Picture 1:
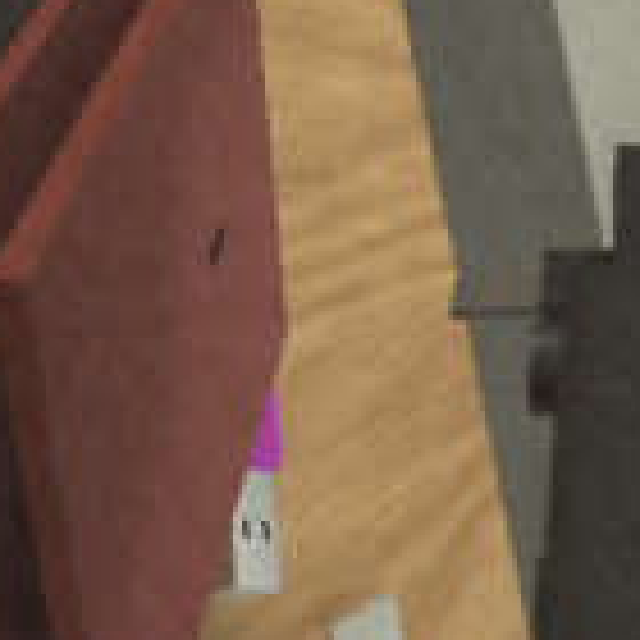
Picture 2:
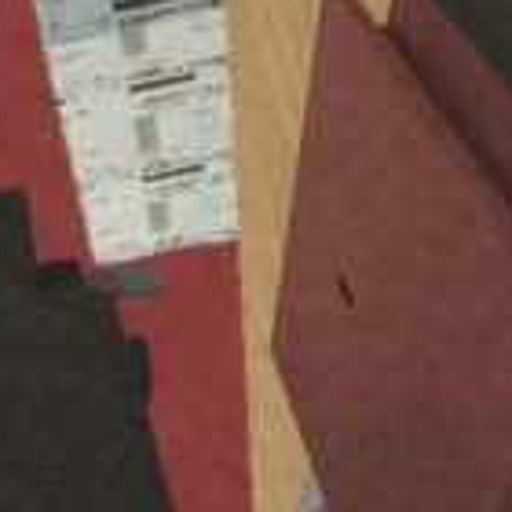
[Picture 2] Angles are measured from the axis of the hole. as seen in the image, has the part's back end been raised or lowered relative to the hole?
it's been lowered.
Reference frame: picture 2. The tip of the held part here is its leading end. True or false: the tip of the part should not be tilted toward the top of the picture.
True
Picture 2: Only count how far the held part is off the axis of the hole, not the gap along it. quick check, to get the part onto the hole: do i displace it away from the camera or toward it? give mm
away from the camera, 4 mm
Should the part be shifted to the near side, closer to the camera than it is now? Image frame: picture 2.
No
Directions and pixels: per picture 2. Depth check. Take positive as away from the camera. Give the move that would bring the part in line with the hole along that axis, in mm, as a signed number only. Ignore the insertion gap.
+4
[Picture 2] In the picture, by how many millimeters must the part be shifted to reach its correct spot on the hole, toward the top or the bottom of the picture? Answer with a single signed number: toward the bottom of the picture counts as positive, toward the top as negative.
+1 mm
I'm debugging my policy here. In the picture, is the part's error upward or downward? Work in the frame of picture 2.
Upward
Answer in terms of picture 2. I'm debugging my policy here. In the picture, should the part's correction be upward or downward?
Downward
